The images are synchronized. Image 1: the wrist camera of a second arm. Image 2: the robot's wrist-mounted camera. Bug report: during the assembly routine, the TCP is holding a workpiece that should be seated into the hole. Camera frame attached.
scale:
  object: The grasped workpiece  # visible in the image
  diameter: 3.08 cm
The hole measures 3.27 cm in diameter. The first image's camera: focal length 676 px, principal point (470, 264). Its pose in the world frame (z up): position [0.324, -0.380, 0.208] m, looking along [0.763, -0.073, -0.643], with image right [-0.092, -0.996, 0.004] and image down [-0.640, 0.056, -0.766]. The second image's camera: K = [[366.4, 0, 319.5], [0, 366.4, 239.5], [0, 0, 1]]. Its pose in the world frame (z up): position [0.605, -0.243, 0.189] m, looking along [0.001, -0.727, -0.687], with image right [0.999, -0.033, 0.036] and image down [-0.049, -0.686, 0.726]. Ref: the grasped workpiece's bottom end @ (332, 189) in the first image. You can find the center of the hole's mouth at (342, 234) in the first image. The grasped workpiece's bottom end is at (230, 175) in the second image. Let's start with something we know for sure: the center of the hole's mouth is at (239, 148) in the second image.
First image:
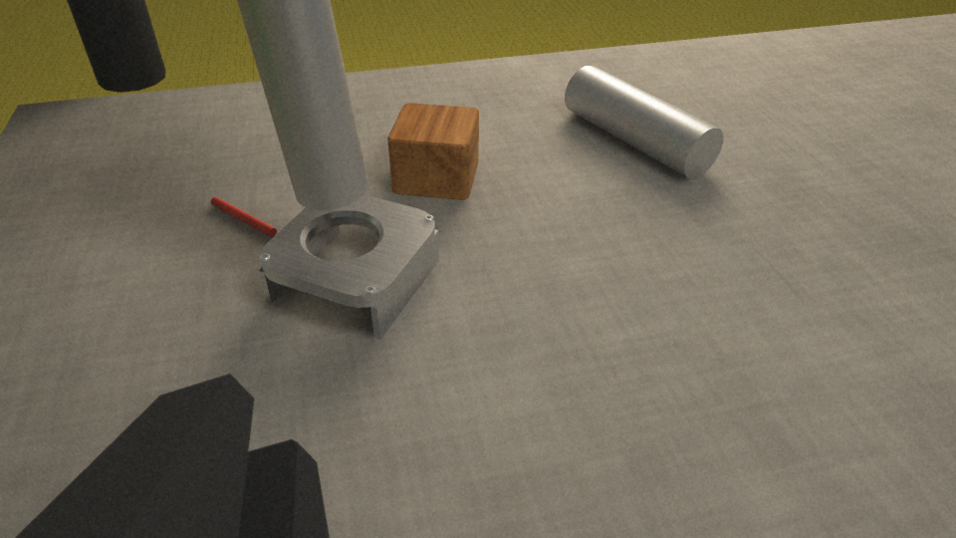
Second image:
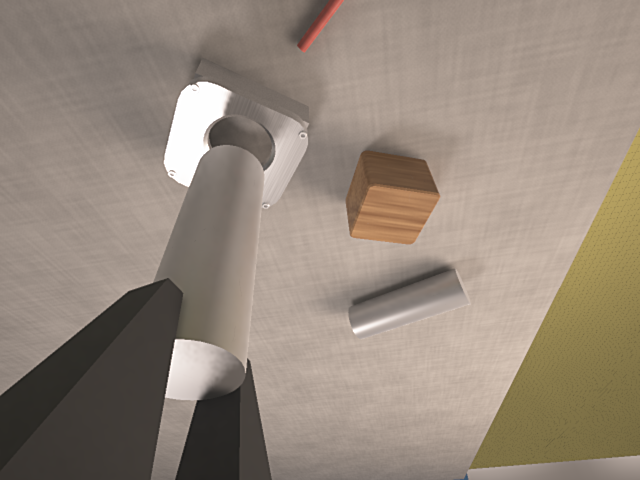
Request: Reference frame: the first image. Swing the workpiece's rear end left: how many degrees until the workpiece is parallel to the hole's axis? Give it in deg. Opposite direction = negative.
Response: -5
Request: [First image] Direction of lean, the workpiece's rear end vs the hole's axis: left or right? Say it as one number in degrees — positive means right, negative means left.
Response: -5
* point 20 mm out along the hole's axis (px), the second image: (234, 171)
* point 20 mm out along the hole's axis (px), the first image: (336, 197)
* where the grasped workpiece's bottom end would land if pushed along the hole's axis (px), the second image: (237, 146)
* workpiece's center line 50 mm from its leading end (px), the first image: (303, 75)
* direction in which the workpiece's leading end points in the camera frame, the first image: [0.09, 0.78, 0.62]
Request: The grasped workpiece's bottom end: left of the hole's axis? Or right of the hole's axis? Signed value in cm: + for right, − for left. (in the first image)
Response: -0.12
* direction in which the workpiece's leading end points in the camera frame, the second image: [-0.06, -0.66, 0.75]
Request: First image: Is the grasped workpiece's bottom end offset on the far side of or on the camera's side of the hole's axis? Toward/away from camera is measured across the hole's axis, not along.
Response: camera's side
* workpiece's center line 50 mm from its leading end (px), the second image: (214, 248)
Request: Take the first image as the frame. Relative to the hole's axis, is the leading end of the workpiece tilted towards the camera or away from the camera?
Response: towards
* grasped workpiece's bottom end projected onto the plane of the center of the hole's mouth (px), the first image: (339, 235)
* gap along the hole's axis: 2.47 cm
